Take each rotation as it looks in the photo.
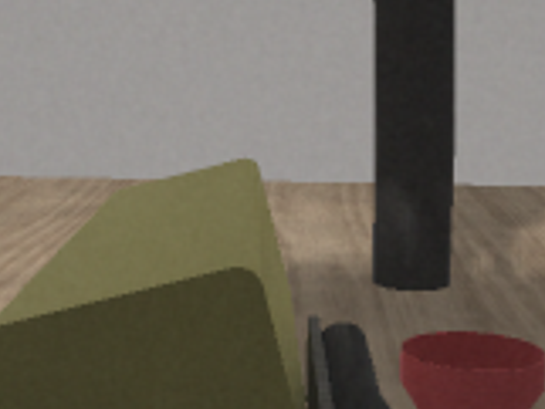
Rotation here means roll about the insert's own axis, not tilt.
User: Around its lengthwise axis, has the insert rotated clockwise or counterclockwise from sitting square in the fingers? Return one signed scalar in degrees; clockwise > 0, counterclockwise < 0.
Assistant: -15
